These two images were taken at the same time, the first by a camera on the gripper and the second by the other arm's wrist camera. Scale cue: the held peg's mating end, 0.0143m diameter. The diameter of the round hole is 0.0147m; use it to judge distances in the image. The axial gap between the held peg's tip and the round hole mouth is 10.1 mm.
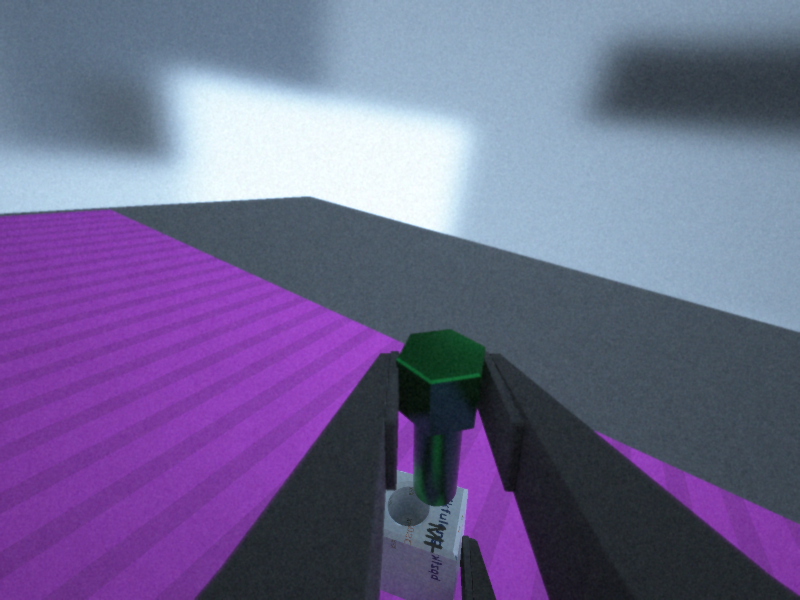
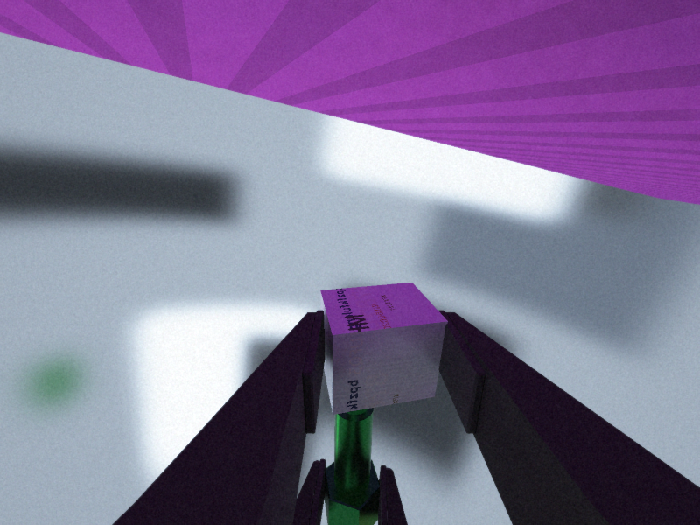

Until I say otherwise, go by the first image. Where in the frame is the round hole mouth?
x=408, y=502

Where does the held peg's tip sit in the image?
x=434, y=487

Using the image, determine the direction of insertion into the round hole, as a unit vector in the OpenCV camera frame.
[0.01, 0.93, 0.37]

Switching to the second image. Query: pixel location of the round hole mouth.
x=379, y=378

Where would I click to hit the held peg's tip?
x=354, y=402

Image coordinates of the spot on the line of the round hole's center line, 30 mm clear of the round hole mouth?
x=374, y=436

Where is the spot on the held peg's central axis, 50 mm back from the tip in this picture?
x=351, y=501

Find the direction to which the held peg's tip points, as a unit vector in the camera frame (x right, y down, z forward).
[0.02, -0.96, -0.29]

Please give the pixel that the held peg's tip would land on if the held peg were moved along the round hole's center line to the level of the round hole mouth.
x=355, y=381

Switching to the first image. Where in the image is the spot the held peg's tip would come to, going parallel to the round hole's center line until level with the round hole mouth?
x=433, y=508

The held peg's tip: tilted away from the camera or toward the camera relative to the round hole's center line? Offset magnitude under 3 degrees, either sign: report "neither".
away

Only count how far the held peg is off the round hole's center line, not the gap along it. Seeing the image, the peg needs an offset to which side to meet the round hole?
The left

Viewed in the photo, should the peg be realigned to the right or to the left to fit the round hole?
Left

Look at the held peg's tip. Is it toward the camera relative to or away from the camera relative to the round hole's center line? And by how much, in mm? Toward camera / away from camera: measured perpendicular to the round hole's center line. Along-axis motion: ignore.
toward, 2 mm

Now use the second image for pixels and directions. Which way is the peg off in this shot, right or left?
It's off to the left.

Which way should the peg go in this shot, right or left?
It should go right.
